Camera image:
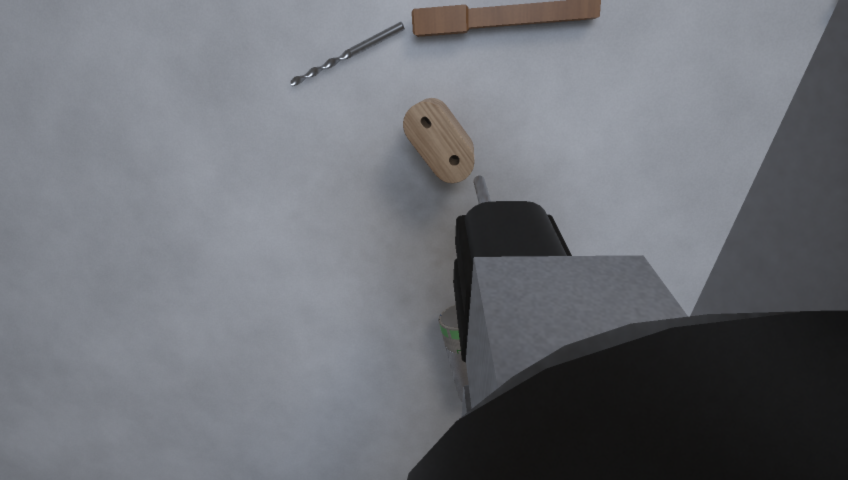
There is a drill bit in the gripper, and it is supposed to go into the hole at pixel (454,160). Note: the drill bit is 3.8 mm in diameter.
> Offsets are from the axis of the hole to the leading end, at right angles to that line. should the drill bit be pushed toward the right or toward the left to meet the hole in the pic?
toward the left
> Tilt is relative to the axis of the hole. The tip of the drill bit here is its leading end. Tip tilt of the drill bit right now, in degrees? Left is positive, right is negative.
+6°
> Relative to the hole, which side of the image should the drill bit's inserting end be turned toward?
Right
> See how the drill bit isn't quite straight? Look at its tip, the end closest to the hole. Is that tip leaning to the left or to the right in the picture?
Left
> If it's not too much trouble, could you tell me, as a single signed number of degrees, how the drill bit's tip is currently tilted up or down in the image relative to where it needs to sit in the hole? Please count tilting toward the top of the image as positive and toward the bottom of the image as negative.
+13°
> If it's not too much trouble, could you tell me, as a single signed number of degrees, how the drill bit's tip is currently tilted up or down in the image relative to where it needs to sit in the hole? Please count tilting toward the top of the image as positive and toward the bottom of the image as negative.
+13°
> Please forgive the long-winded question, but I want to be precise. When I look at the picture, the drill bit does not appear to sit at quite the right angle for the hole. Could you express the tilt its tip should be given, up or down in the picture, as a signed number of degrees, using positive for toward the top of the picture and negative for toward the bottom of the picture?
-13°
